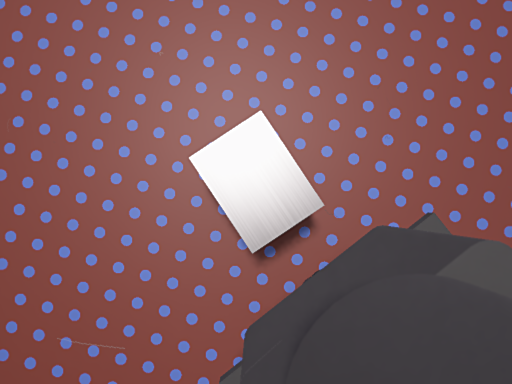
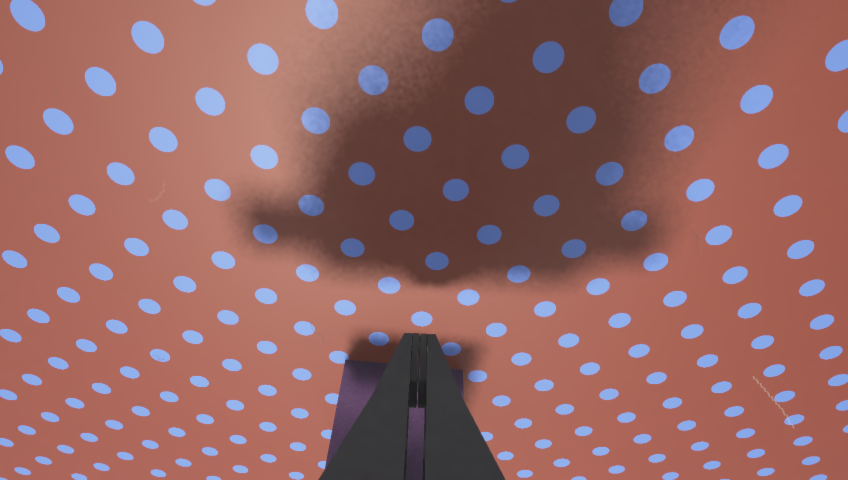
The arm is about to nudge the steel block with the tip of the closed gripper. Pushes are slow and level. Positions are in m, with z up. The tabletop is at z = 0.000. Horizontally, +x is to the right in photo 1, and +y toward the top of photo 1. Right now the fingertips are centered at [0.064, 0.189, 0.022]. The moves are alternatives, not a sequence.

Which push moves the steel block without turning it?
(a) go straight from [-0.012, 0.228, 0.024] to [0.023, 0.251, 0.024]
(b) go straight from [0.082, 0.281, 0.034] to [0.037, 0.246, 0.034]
(b)

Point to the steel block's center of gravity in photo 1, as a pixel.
[256, 184]

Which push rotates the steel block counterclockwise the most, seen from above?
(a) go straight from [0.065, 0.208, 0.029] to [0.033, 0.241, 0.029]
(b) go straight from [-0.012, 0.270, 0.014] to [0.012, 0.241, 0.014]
(b)

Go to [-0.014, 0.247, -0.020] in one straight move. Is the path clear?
No.

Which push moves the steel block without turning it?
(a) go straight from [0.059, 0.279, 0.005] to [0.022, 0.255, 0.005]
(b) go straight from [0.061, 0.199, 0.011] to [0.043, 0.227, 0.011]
(b)

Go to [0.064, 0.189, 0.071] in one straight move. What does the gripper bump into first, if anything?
Nothing

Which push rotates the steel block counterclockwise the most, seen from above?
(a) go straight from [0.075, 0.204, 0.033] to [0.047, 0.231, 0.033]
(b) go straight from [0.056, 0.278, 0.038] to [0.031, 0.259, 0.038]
(b)

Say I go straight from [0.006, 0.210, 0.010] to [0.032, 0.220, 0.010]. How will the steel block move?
It slides, and turns counterclockwise by about 30° (seen from above).

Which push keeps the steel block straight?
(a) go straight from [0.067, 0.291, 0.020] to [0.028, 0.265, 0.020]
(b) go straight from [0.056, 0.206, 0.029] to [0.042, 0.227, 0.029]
(b)
